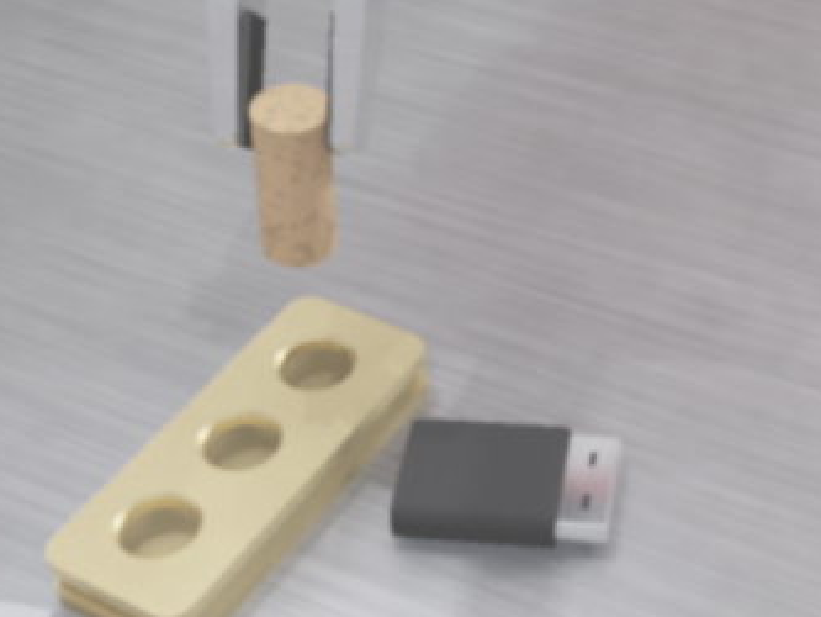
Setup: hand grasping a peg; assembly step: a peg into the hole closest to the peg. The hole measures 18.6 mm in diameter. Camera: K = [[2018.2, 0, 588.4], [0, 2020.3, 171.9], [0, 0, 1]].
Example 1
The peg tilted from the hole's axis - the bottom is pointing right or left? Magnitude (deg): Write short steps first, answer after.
Bottom at (298, 242)
30 mm back along its center line: (292, 143)
If it were straight, that would be at (282, 142)
The difference has a component of 9.2 px right
At about 4.42 px/mm, that's 9.2 / 4.42 = 2.1 mm
Its top leans asin(2.1 / 30) = 4° that way, so its bottom points left
Answer: Left, 4°

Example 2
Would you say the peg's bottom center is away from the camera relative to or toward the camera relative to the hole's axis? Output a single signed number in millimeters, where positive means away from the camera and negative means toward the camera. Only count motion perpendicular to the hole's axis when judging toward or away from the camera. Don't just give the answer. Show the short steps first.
Bottom at (298, 242), hole at (315, 362)
Gap along the axis ≈ 38.1 mm
Pushed straight in, it lands at (317, 359)
Its miss has a component of 2.5 px away from the camera
Scale that way ≈ 2.73 px/mm
Offset = 2.5 / 2.73 = 0.9 mm
Answer: 0.9

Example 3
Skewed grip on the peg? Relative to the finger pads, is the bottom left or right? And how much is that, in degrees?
Left, 4°
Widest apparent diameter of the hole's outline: 75 px
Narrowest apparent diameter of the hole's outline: 51 px
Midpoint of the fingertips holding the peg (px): (291, 150)
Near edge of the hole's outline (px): (319, 387)
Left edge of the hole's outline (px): (278, 368)
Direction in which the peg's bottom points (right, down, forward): [-0.04, 0.78, 0.63]
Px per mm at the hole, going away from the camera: 2.7
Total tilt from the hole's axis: 4°
